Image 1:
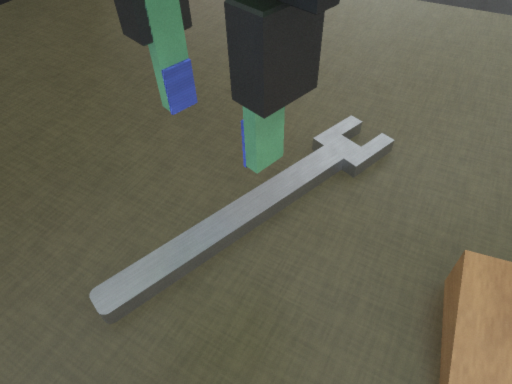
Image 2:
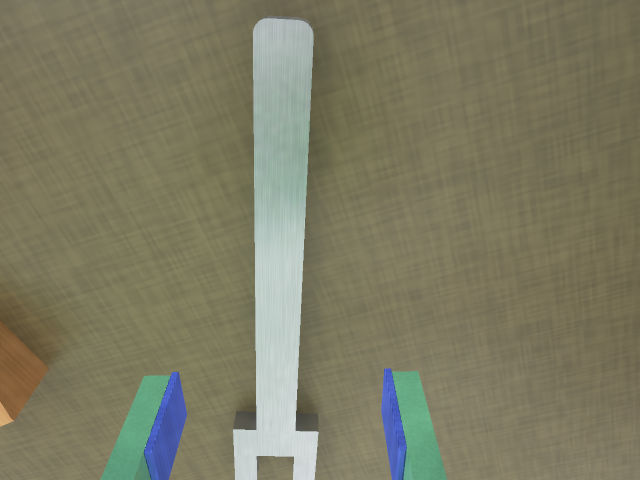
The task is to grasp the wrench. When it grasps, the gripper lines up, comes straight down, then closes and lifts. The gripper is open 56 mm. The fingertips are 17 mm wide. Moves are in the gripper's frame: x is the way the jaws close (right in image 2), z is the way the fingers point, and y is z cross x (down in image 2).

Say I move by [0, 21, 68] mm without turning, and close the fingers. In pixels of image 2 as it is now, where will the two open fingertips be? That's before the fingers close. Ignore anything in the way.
[227, 308] and [359, 306]

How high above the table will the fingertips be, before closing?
6 mm

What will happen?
It's held firmly, and lifts cleanly.
